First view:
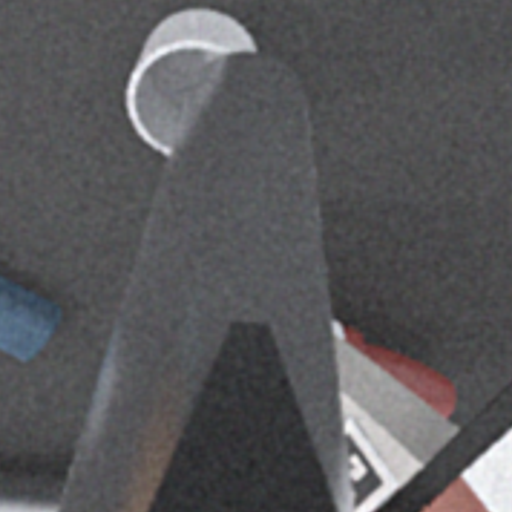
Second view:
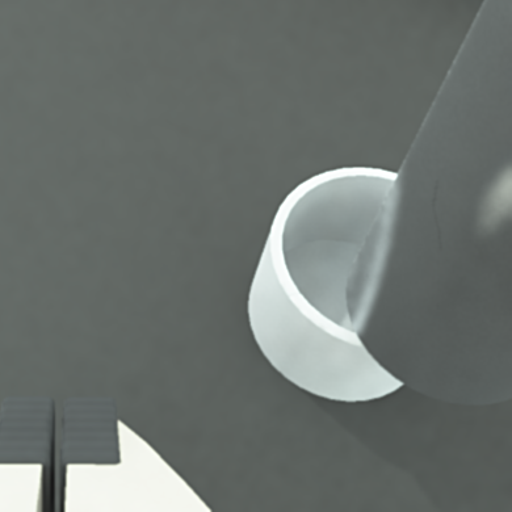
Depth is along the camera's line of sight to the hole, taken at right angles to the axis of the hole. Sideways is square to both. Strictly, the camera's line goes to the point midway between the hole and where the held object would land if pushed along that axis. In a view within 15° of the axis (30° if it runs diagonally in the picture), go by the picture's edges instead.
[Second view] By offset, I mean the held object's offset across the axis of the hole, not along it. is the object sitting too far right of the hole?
yes

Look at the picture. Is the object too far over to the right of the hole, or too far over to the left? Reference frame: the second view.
right

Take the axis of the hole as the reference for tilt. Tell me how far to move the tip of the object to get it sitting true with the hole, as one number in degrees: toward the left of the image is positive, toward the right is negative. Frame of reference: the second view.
2.1°

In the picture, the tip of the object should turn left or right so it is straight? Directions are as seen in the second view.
left

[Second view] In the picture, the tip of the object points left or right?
right

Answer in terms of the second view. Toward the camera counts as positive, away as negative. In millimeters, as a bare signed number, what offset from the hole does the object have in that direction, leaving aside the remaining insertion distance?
2.8

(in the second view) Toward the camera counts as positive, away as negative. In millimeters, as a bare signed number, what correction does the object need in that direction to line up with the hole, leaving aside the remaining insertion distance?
-2.8

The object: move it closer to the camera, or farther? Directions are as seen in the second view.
Farther
